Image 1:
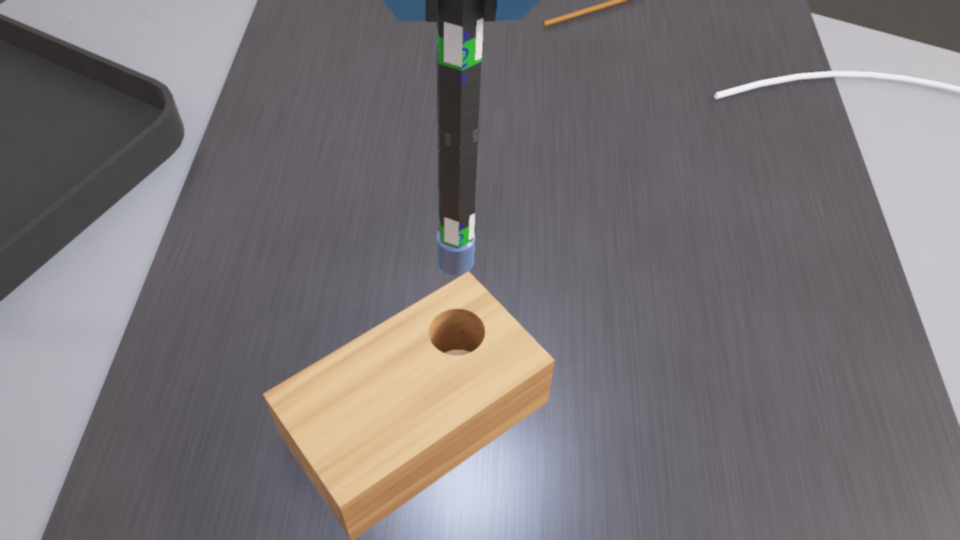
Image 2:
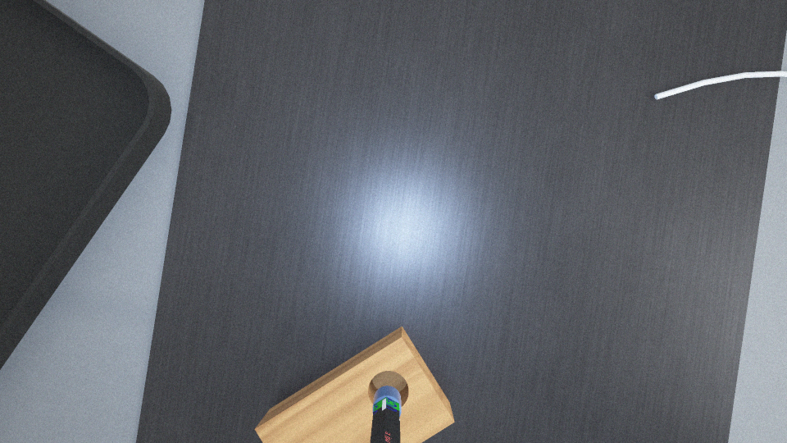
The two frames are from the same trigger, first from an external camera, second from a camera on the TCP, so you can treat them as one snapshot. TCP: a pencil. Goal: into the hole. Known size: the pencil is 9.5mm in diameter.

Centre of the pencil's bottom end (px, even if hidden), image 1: (455, 263)
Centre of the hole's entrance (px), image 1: (456, 331)
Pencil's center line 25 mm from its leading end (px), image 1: (456, 199)
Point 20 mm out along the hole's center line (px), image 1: (455, 289)
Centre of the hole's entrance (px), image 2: (388, 391)
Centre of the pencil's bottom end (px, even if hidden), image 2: (387, 398)
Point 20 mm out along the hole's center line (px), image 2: (386, 408)
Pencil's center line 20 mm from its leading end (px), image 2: (386, 420)
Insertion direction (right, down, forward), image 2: [0.02, 0.02, 1.00]
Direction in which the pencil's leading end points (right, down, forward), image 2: [0.00, -0.01, 1.00]
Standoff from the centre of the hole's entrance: 25 mm
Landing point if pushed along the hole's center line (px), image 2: (389, 378)
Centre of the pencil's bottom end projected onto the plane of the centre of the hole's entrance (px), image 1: (456, 317)

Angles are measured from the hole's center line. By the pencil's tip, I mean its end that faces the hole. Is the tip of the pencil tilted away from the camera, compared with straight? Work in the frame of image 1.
Yes

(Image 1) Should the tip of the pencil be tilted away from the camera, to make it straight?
No

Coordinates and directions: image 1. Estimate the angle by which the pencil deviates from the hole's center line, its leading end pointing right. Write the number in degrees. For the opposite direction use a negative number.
-1

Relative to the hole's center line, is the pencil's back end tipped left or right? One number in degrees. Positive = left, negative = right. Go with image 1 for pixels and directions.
-1

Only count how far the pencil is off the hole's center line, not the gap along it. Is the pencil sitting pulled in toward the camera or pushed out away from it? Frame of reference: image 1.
Pushed out away from the camera, 5 mm.

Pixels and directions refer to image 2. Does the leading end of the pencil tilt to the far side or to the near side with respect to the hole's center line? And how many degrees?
Near side, 2°
